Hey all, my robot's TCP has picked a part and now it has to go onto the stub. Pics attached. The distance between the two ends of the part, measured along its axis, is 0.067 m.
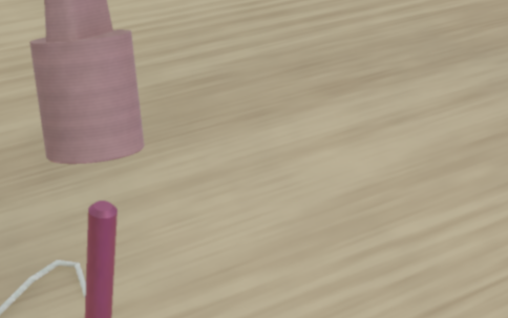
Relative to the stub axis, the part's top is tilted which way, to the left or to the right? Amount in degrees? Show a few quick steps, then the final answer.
Lower end at (95, 152)
20 mm back along its center line: (80, 37)
If it were straight, that would be at (99, 47)
The difference has a component of 19.4 px to the left
At about 6.02 px/mm, that's 19.4 / 6.02 = 3.2 mm
Its top leans asin(3.2 / 20) = 9° that way, so its lower end points to the right
Answer: 9 degrees left

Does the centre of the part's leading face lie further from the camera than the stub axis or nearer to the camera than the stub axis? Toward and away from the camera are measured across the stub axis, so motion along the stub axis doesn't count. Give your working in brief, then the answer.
Lower end at (95, 152), stub at (102, 205)
Gap along the axis ≈ 13.2 mm
Pushed straight on, it lands at (93, 214)
Its miss has a component of 8.8 px nearer to the camera
Scale that way ≈ 3.05 px/mm
Offset = 8.8 / 3.05 = 2.9 mm
Answer: nearer

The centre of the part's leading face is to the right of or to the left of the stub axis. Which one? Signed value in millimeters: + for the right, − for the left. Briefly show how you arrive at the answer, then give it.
Lower end at (95, 152), stub at (102, 205)
Gap along the axis ≈ 13.2 mm
Pushed straight on, it lands at (93, 214)
Its miss has a component of 9.2 px to the left
Scale that way ≈ 5.43 px/mm
Offset = 9.2 / 5.43 = 1.7 mm
Answer: -1.7

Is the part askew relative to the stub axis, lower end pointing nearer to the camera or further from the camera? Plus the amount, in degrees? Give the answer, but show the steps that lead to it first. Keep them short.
If it were straight, the part would be seen about 59° from end-on
It's seen about 79° from end-on
Its top leans 79 - 59 = 20° further from the camera, so its lower end points nearer to the camera
Answer: 20 degrees nearer

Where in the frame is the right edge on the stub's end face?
(112, 206)

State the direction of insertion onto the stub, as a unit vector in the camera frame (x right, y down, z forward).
[-0.09, 0.81, 0.57]

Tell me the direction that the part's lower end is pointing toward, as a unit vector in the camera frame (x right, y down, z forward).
[0.10, 0.95, 0.28]

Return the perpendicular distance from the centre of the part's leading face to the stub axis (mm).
3.4
